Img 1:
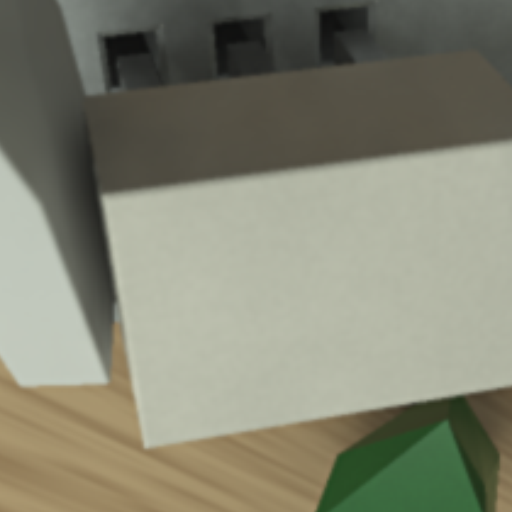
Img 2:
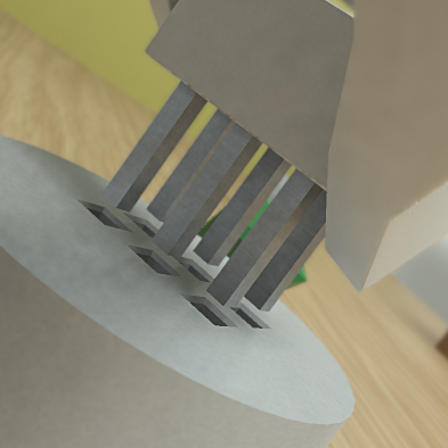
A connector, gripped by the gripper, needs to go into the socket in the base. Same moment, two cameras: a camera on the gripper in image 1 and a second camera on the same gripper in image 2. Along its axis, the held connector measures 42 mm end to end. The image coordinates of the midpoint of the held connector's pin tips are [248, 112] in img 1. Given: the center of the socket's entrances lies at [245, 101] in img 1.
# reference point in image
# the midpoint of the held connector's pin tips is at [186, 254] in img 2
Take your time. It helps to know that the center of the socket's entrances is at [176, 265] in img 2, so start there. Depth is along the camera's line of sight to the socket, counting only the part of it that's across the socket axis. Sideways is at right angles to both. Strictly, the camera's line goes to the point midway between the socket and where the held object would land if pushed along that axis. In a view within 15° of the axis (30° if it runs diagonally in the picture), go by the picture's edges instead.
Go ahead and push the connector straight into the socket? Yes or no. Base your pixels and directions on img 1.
Yes. It's lined up and straight, so slide it straight in.
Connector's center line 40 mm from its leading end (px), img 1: [336, 292]
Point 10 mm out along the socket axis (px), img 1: [264, 137]
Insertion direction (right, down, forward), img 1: [-0.25, -0.64, 0.73]
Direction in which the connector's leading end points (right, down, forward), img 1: [-0.24, -0.64, 0.73]
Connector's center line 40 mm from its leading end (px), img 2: [340, 42]
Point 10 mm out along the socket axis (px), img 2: [212, 213]
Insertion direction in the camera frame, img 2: [-0.59, 0.80, 0.11]
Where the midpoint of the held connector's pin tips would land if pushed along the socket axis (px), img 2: [178, 266]
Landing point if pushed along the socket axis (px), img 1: [243, 104]
